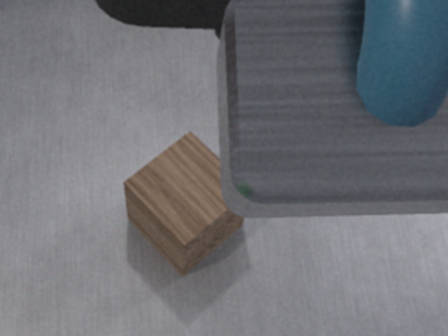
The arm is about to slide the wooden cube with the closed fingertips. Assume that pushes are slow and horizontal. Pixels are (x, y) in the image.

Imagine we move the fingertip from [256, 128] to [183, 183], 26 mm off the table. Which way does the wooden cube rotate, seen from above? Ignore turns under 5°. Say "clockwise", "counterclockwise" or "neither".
counterclockwise

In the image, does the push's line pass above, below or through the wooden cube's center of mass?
Above it

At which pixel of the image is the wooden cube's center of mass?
[186, 204]

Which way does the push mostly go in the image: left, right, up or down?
left
